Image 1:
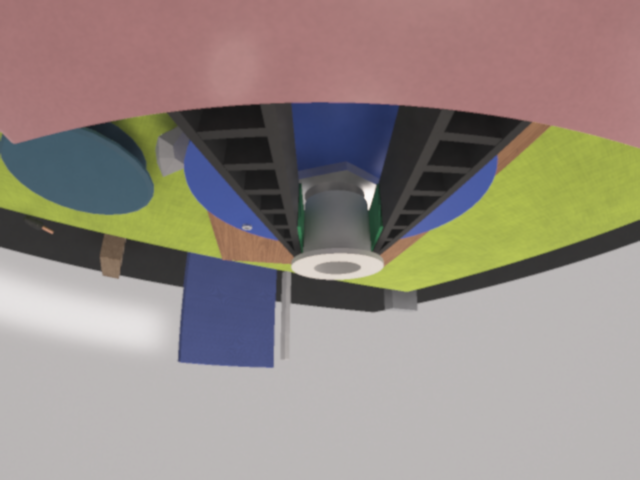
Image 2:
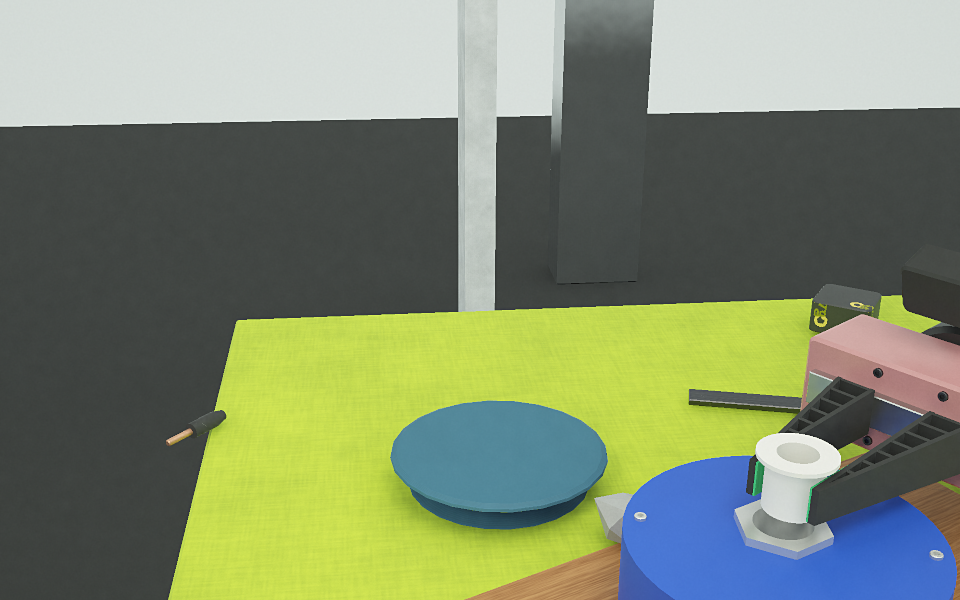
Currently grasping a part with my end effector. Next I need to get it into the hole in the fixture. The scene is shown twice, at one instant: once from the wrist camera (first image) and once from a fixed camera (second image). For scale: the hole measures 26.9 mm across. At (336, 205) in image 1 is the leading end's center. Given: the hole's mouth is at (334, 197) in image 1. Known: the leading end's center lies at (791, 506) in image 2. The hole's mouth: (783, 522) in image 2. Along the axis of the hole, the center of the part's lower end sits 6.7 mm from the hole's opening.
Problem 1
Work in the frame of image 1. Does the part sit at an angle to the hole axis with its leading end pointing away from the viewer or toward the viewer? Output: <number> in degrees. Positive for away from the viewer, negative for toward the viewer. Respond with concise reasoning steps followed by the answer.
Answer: If it were straight, the part would be seen about 63° from end-on
It's seen about 63° from end-on
Its rear end leans 63 - 63 = 0°
So: 0

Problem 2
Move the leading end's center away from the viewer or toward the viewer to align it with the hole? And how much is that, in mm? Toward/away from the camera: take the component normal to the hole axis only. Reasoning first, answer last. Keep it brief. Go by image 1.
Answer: Image 1: leading end at (336, 205), hole at (334, 197)
Image 2: leading end at (791, 506), hole at (783, 522)
Let g be the gap along the axis, d the offset away from image 1's camera, and s the offset to the right in image 1
s ≈ 0.6 mm
In image 1 it looks 3.7 mm out along the axis: 0.88 g + 0.48 d = 3.7
In image 2 it looks 7.6 mm out along the axis: 0.85 g - 0.47 d - 0.25 s = 7.6
Solving: g = 6.6 mm, d = -4.5 mm
So: 4.5 mm away
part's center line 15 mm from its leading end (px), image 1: (336, 239)
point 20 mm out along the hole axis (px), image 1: (335, 239)
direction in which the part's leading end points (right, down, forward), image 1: [0.00, -0.93, 0.36]
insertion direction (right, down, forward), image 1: [0.00, -0.93, 0.36]
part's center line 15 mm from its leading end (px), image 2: (795, 477)
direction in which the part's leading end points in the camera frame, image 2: [0.00, 0.93, 0.38]
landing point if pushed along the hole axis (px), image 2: (789, 519)
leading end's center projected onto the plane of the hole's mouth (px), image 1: (335, 192)
